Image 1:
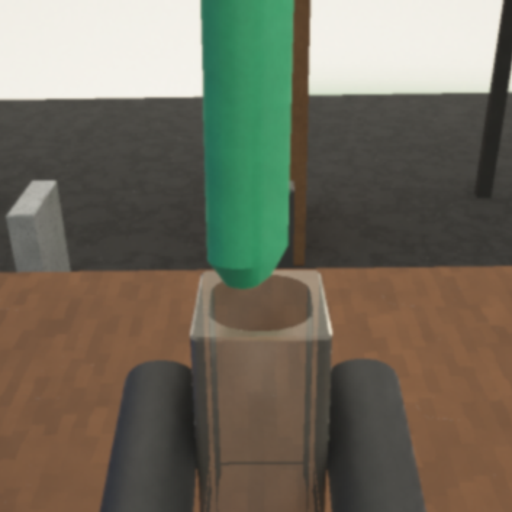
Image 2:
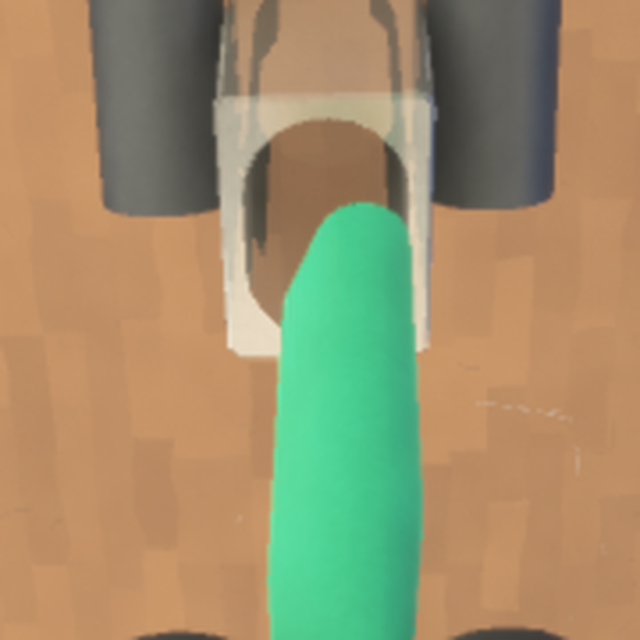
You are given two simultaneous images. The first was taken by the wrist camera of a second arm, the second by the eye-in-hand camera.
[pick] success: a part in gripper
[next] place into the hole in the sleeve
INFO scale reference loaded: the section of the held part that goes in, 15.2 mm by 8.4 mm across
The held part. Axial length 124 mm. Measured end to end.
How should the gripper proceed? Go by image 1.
Twist the part 25.0° anticlockwise, as seen from its rear end. Then guide it straight in.
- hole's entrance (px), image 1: (260,300)
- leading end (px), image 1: (248,277)
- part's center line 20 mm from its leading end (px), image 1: (248,134)
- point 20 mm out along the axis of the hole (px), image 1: (259,159)
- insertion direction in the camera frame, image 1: [0.01, 0.88, 0.48]
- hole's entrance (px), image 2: (326,233)
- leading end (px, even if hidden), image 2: (346,257)
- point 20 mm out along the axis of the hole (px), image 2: (327,351)
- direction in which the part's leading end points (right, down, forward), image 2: [0.03, -0.67, 0.75]
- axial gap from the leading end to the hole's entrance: 3 mm
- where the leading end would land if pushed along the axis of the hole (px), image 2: (346,240)
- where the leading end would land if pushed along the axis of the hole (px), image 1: (248,298)

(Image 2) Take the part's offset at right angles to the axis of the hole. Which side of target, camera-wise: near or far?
Far.

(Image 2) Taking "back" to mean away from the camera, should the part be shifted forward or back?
forward
